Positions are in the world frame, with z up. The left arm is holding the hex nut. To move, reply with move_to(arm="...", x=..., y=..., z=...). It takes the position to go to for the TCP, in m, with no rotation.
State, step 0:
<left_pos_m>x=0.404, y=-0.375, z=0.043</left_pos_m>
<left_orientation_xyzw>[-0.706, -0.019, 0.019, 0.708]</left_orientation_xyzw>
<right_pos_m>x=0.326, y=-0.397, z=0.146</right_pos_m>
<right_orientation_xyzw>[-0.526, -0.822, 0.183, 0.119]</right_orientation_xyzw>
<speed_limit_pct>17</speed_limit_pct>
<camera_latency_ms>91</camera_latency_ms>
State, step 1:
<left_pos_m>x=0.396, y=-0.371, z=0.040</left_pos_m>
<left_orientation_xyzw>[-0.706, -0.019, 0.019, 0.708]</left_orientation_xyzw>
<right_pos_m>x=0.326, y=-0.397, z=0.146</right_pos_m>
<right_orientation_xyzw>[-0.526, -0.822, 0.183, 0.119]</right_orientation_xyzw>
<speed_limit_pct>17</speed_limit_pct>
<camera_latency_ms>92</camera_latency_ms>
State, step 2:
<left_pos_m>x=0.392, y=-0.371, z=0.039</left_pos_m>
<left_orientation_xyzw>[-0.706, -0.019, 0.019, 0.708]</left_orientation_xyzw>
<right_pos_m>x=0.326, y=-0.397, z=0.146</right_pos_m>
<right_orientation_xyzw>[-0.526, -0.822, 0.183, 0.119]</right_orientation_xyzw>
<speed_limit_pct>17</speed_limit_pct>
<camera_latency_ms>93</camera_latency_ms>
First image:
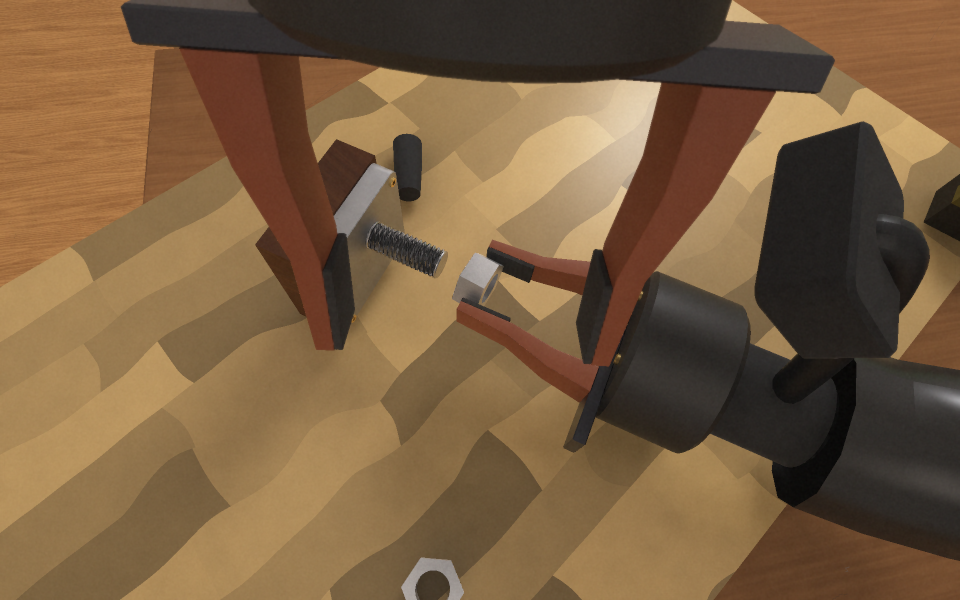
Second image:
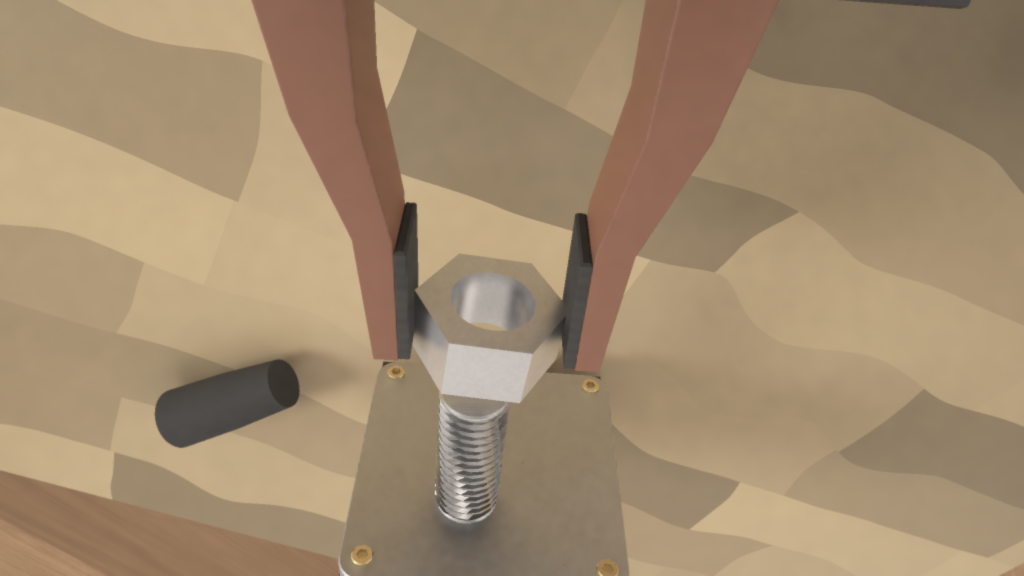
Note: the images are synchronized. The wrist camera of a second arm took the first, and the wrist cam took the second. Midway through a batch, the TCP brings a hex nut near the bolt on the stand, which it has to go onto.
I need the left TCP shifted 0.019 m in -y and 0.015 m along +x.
move_to(arm="left", x=0.407, y=-0.390, z=0.039)
